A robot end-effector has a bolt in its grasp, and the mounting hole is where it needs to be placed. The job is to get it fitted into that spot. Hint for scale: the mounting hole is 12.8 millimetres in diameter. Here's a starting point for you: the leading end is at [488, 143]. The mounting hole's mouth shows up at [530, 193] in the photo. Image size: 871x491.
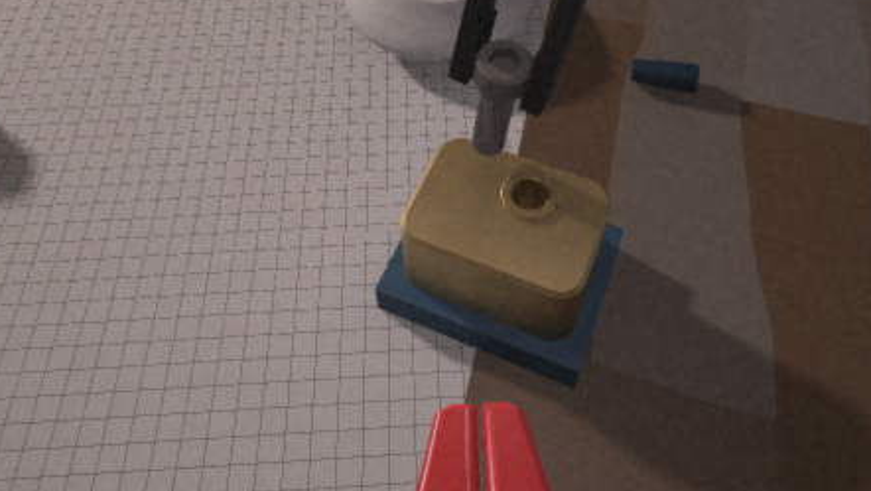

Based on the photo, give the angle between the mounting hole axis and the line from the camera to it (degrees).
33.4 deg

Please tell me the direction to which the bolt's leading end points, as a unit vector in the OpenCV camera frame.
[-0.08, 0.64, 0.76]

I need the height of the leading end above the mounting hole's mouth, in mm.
5.5 mm

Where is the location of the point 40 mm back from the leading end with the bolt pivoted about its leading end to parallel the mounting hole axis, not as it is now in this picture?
[491, 68]

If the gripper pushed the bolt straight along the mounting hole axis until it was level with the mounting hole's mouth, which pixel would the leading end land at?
[487, 152]

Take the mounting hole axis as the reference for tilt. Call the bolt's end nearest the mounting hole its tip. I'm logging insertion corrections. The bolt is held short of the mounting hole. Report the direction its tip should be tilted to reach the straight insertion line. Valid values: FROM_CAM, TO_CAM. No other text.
TO_CAM

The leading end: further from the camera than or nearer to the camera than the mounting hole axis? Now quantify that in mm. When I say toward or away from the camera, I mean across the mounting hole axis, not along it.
further, 15.8 mm

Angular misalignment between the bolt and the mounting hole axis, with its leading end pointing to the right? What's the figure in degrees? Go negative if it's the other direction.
-5.4

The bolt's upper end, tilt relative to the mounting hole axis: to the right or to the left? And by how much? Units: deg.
right, 5.4 deg
